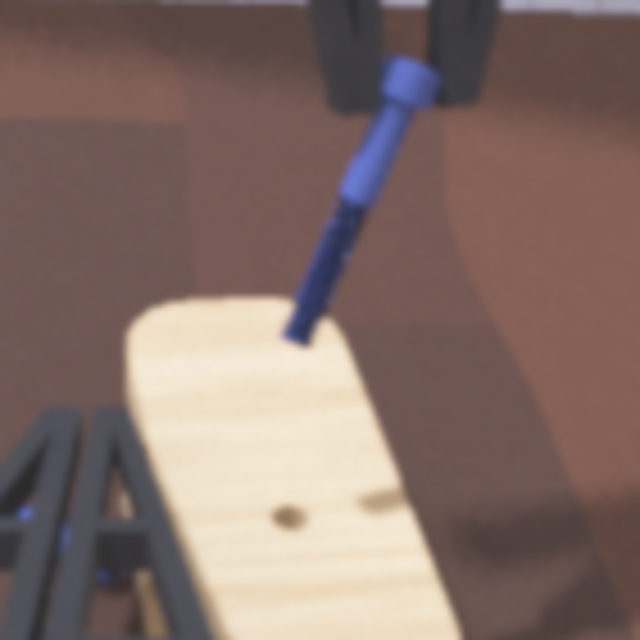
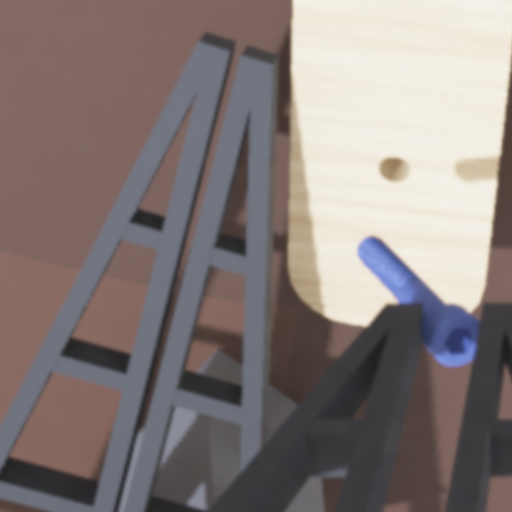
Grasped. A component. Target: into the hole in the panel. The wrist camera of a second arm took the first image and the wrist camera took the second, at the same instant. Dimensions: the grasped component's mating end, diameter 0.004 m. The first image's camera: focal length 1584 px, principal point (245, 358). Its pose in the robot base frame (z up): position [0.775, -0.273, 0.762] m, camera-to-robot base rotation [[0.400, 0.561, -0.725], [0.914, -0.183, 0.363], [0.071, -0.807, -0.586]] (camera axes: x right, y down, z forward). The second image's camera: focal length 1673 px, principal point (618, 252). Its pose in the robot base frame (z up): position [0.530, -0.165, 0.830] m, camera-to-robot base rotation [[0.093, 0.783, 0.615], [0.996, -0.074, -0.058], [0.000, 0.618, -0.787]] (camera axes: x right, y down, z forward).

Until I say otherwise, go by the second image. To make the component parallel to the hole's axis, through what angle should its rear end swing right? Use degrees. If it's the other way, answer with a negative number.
-21.2
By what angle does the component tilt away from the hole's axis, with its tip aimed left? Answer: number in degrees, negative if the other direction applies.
+21.2
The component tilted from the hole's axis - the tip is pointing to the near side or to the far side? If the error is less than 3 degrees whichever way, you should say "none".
Far side
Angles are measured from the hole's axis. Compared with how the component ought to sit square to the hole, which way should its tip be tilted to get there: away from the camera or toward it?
Toward it
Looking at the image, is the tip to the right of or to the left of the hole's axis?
Left
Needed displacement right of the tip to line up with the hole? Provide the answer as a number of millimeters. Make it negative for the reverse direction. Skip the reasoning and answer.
+1
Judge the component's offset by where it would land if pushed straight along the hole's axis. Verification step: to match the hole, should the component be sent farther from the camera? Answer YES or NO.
YES
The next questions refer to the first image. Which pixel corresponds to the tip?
(294, 343)
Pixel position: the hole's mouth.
(290, 517)
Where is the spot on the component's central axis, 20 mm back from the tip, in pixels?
(370, 167)
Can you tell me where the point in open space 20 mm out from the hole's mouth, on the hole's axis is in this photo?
(306, 374)
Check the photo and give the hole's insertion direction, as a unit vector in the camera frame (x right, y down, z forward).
[-0.07, 0.81, 0.59]
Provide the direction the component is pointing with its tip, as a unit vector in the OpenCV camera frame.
[-0.39, 0.90, 0.18]
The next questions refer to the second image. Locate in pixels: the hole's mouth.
(394, 169)
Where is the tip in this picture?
(370, 249)
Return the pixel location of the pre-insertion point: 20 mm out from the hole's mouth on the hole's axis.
(377, 260)
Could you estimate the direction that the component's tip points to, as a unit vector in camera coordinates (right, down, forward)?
[-0.43, -0.32, 0.84]
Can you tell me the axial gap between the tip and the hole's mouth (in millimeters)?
22
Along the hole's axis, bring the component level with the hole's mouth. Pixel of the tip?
(389, 149)
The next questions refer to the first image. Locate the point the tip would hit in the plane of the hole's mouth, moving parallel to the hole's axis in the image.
(277, 499)
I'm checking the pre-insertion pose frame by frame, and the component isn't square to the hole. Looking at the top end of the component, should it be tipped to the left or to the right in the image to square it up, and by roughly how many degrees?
To the left, about 16.9°
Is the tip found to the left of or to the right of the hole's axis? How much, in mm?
2 mm left
